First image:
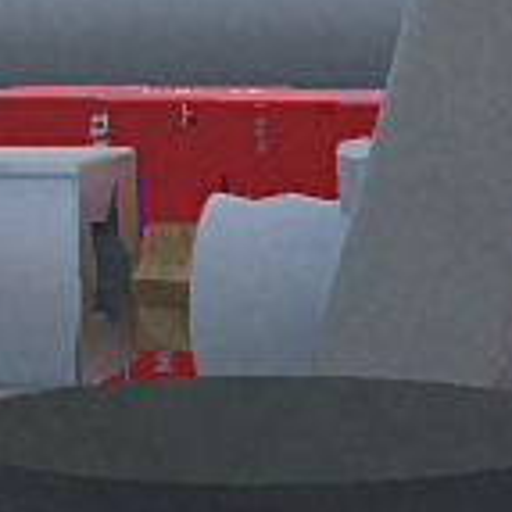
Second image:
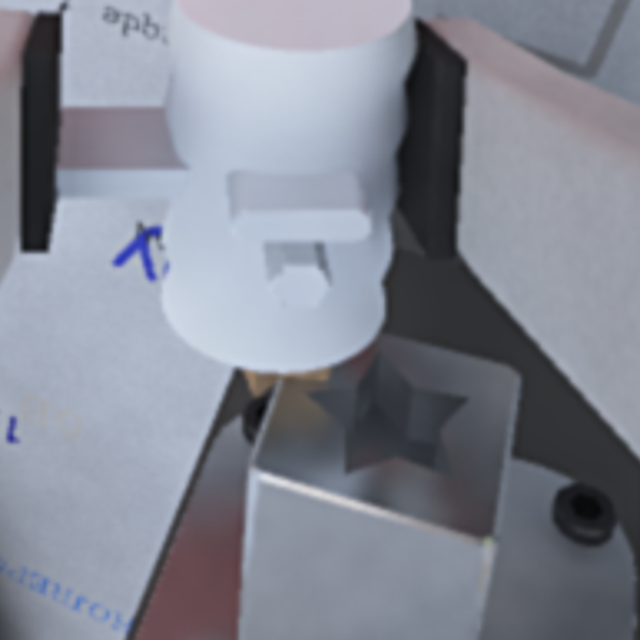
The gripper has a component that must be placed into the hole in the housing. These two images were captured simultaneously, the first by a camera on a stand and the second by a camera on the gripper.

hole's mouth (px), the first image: (109, 266)
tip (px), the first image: (145, 289)
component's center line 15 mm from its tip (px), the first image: (300, 292)
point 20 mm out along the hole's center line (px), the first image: (325, 269)
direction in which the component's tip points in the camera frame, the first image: [-0.95, 0.01, 0.31]
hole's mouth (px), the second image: (390, 416)
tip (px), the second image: (269, 350)
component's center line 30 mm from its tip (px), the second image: (286, 88)
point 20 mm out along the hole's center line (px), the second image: (412, 244)
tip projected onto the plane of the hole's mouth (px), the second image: (269, 352)
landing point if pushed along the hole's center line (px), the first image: (144, 289)
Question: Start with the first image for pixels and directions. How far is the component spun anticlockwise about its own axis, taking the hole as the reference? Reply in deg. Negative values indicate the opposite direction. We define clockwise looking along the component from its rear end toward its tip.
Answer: +21
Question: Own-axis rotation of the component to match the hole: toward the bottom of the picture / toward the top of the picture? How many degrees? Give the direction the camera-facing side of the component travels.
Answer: up, 21 degrees
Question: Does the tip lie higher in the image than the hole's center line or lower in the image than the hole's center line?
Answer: lower
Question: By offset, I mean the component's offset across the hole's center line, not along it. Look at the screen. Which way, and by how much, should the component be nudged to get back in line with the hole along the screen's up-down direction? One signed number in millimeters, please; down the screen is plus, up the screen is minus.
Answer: -2.1 mm
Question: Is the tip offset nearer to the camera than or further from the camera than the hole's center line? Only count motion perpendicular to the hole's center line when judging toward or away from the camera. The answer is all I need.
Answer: further
